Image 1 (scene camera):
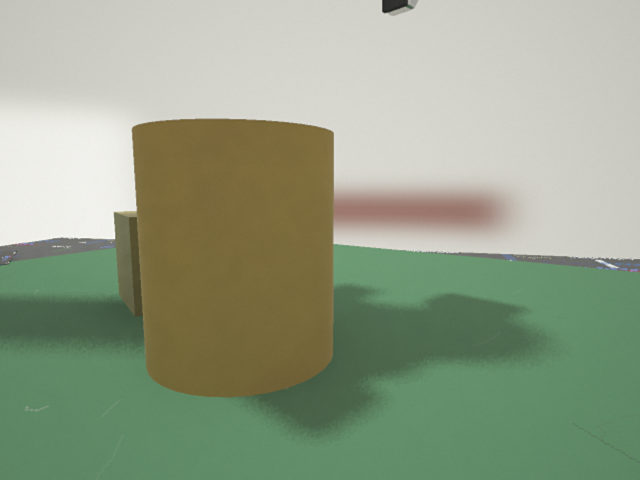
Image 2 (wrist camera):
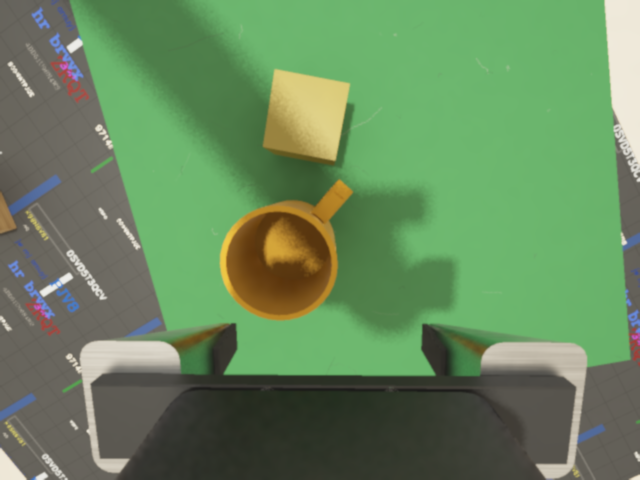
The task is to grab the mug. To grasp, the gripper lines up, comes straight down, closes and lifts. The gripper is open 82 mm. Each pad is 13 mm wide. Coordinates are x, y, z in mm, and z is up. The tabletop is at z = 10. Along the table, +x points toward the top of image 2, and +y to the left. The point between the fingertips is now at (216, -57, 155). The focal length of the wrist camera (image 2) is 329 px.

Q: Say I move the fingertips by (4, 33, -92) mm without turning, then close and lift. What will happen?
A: It's held firmly, and lifts cleanly.

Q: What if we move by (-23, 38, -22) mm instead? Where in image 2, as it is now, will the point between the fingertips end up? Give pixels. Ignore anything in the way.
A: (256, 357)

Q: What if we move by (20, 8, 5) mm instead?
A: (310, 295)

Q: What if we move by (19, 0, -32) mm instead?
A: (328, 275)

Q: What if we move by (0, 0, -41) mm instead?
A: (328, 303)

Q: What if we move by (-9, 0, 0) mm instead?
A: (328, 355)

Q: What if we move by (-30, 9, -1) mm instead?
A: (309, 396)

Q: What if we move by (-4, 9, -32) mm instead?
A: (312, 317)

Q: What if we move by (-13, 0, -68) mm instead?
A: (328, 308)
